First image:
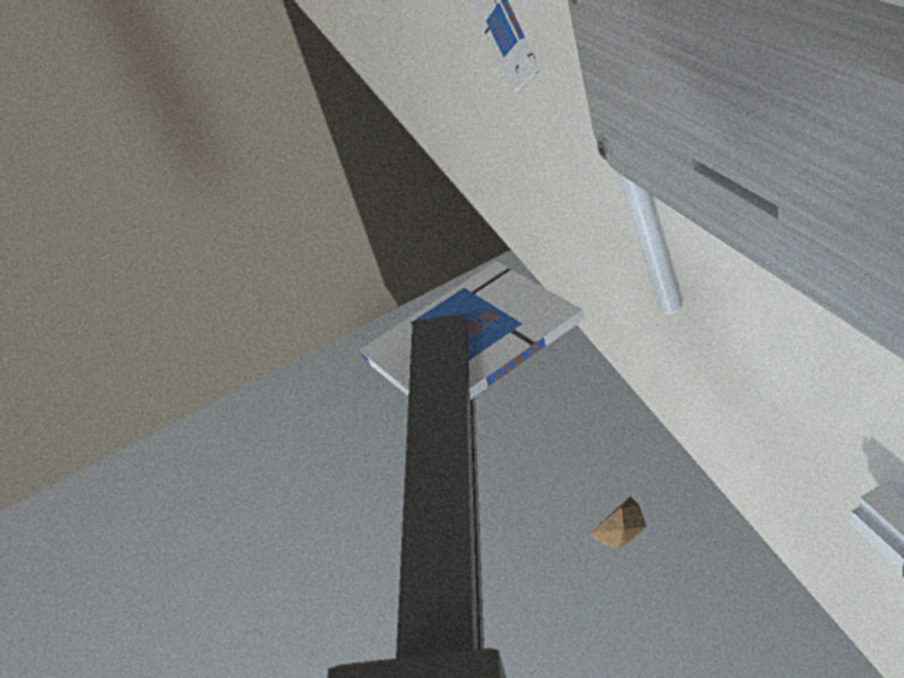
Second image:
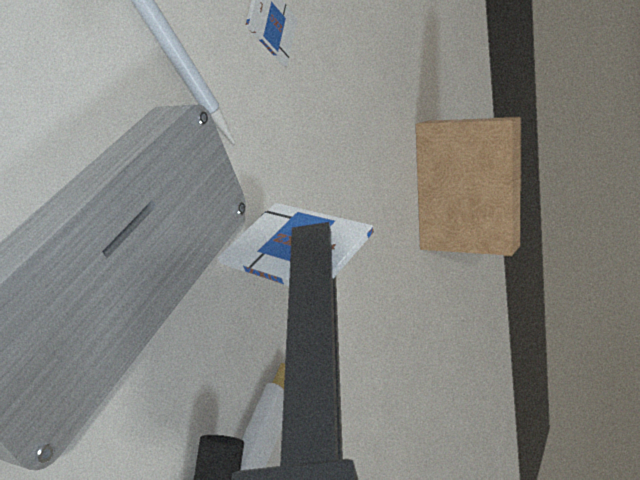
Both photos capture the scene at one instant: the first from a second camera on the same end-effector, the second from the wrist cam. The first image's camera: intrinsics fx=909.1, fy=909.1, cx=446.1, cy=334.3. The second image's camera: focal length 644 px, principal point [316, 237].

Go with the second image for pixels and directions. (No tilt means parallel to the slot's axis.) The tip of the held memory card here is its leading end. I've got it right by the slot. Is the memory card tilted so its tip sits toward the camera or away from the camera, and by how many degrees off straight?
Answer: Tip away from the camera, 8°
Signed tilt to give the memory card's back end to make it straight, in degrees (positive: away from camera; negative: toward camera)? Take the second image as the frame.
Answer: +8°
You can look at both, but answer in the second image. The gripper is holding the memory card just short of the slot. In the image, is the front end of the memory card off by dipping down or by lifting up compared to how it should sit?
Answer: up
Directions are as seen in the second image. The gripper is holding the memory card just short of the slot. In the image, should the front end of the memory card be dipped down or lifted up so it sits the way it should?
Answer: down
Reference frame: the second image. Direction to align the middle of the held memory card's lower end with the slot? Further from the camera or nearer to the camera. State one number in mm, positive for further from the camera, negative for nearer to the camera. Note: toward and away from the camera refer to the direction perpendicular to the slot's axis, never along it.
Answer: 0
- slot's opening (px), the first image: [733, 187]
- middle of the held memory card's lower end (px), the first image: [539, 288]
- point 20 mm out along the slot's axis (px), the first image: [643, 234]
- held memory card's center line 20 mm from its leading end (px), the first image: [452, 346]
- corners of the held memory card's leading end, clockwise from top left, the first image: [497, 260], [583, 308], [585, 318], [499, 269]
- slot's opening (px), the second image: [130, 227]
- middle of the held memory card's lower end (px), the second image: [248, 231]
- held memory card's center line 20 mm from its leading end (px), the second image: [307, 248]
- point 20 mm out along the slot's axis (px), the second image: [183, 231]
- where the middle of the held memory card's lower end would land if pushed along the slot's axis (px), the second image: [131, 225]
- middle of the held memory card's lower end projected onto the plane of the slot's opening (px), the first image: [730, 187]
